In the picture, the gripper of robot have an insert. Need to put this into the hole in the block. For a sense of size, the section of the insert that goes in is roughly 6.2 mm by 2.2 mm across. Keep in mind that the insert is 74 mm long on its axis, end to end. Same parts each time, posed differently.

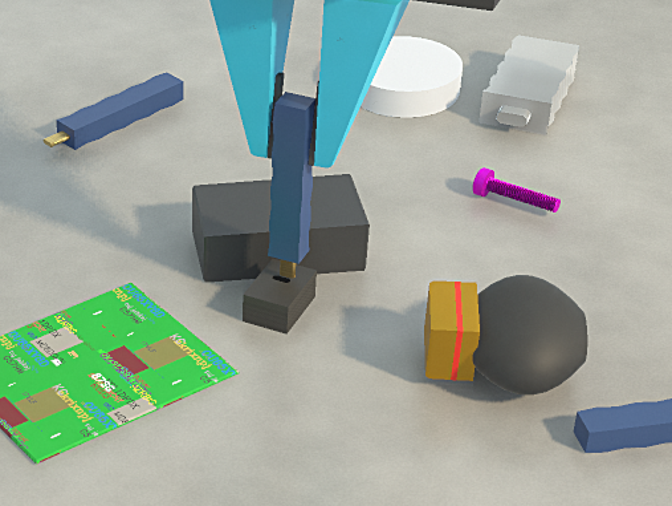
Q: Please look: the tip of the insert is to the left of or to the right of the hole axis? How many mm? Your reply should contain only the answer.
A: Right, 2.2 mm

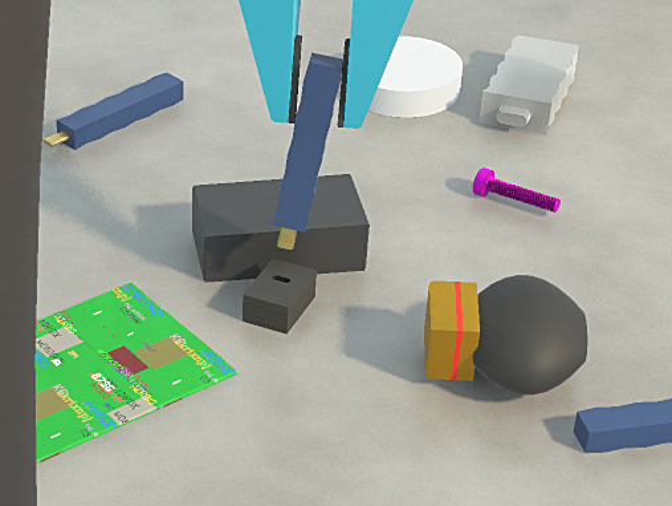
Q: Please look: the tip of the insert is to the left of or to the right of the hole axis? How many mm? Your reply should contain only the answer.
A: Right, 0.7 mm
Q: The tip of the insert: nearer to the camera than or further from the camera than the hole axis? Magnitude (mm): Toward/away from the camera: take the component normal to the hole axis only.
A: Nearer, 1.6 mm

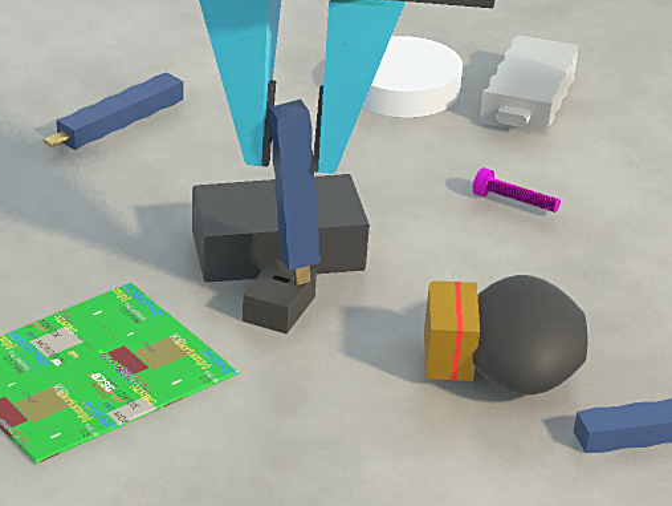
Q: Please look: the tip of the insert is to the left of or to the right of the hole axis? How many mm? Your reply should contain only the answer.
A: Right, 7.9 mm
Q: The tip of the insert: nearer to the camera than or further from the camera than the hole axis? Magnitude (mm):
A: Nearer, 2.8 mm

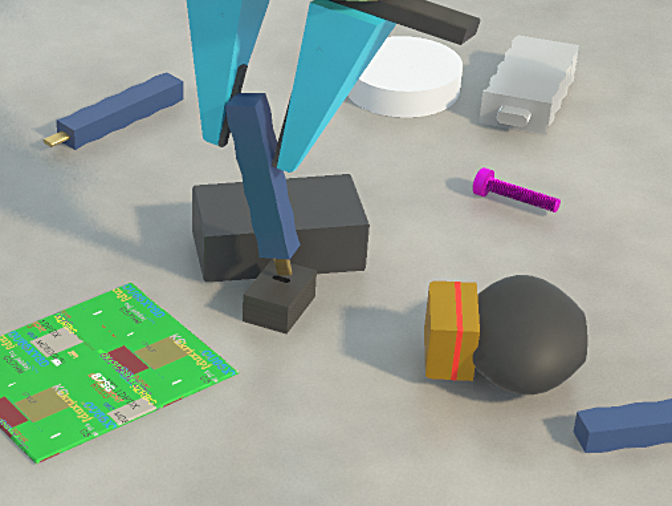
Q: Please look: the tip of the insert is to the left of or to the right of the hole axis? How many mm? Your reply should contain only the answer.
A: Right, 1.3 mm
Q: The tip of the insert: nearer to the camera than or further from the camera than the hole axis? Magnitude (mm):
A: Nearer, 0.2 mm

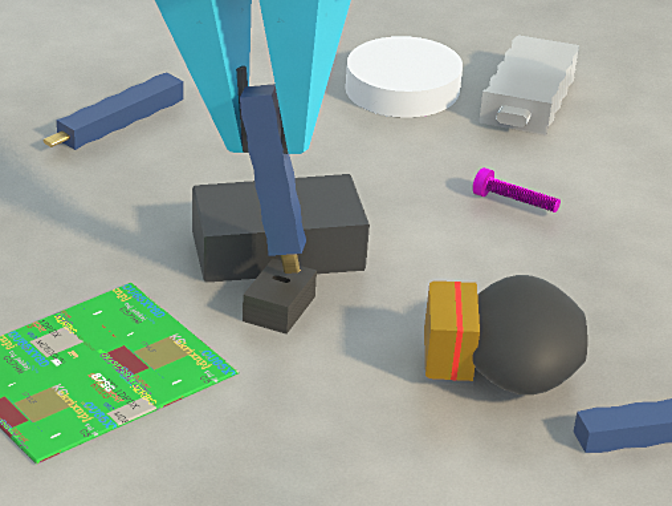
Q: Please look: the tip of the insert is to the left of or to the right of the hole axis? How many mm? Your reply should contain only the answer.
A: Right, 3.8 mm

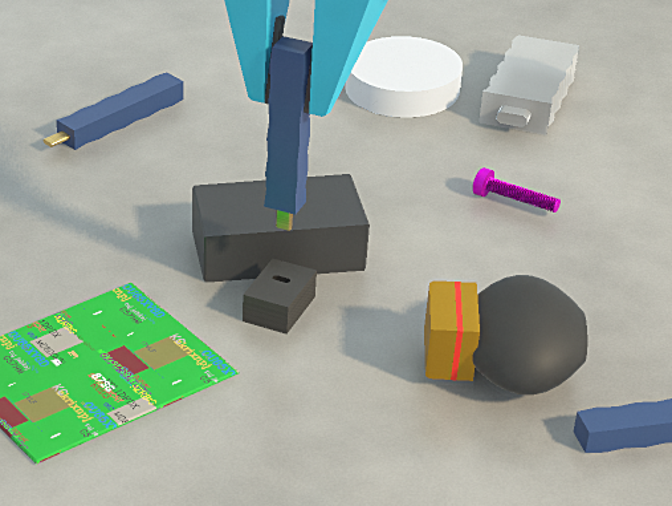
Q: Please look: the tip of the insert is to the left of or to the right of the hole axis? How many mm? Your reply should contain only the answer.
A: 0.0 mm
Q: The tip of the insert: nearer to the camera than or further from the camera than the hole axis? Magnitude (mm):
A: 0.0 mm

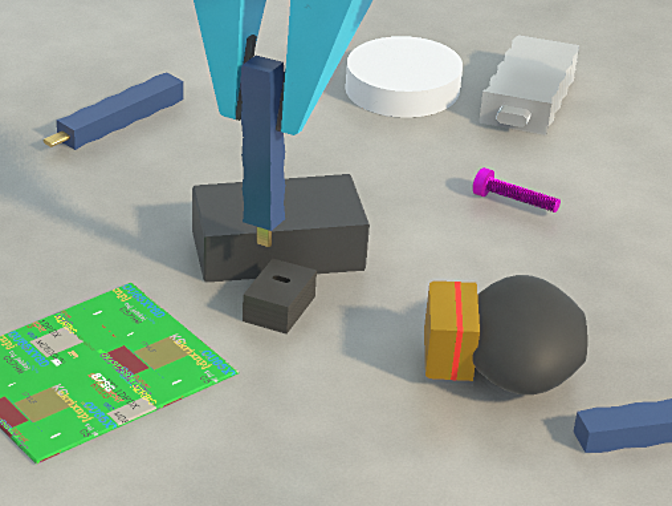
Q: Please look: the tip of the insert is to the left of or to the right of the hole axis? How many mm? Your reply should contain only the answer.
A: Left, 7.0 mm
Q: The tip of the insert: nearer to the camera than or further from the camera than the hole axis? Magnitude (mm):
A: Further, 6.5 mm

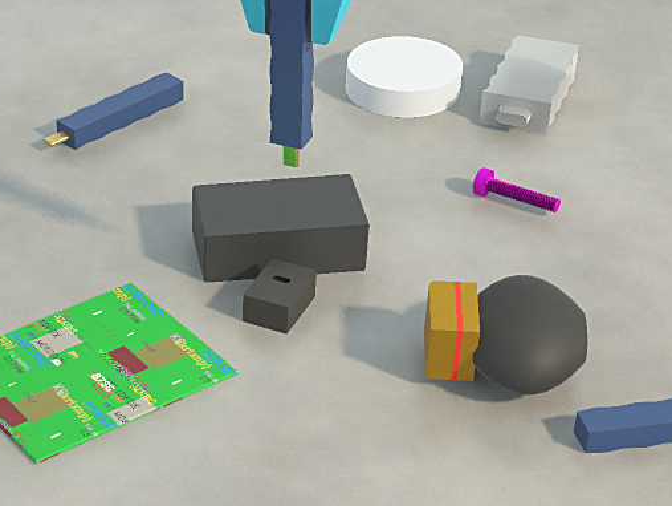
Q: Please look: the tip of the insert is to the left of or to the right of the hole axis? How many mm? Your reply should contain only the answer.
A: Right, 1.4 mm
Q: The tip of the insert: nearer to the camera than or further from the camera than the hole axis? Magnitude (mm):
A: Further, 3.2 mm
